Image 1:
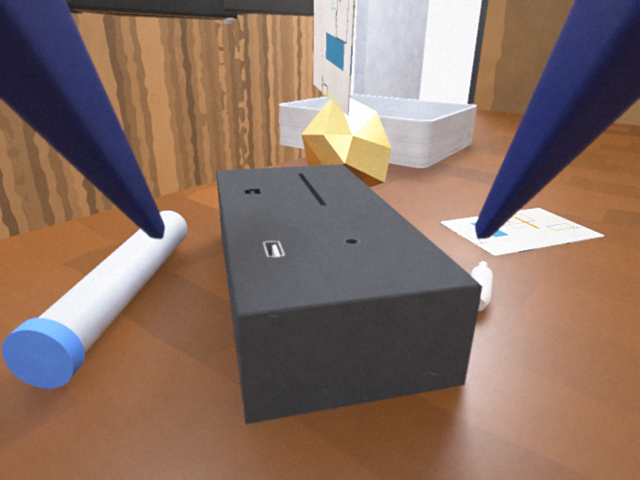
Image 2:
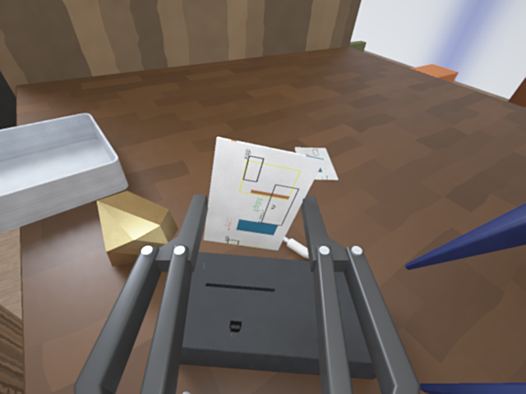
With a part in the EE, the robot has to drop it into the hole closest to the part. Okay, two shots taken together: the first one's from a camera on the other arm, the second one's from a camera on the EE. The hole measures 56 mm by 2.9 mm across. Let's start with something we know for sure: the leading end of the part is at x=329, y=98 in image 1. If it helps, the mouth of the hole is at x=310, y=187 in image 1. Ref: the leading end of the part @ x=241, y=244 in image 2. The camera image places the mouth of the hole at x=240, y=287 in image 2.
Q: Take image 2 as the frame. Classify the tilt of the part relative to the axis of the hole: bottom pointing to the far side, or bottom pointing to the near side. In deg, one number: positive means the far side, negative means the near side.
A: 3
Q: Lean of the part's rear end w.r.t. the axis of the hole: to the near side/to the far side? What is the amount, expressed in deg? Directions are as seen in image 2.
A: 3 degrees to the near side
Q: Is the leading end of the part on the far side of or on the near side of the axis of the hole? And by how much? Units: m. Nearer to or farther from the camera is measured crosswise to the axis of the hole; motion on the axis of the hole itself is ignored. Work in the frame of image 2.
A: 0.0095 m to the far side
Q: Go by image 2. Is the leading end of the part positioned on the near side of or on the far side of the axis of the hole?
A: Far side
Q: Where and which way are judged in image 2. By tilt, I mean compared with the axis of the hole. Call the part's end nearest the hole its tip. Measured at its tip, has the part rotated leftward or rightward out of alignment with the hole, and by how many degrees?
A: Leftward, 9°
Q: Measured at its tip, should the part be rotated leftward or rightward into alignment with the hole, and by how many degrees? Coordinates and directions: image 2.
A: Rightward, 9°
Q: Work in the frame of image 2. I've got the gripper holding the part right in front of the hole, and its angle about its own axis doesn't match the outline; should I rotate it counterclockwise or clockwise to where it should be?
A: Rotate it 3° clockwise.
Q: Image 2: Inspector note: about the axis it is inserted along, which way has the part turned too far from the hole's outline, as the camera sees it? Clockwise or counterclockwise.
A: counterclockwise
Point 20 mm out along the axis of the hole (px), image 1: x=310, y=149
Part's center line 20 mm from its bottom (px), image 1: x=330, y=55
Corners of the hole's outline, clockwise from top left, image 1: x=297, y=173, x=302, y=173, x=327, y=205, x=321, y=205
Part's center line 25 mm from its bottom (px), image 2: x=248, y=223
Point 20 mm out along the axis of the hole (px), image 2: x=240, y=274
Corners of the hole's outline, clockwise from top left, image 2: x=206, y=282, x=274, y=288, x=274, y=292, x=205, y=286
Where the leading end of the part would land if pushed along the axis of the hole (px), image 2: x=240, y=276
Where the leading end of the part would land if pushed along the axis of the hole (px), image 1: x=327, y=186
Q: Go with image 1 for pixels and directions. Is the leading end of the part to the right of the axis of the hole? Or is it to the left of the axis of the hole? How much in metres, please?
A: 0.0090 m right
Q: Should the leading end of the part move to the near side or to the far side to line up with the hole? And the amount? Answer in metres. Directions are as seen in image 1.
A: 0.0030 m to the near side
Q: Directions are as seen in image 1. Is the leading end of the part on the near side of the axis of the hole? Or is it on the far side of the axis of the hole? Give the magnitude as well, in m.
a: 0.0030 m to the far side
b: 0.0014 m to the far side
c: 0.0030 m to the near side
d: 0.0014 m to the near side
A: a
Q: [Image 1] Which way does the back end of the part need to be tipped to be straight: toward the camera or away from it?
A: The back end needs to be tipped away from the camera.
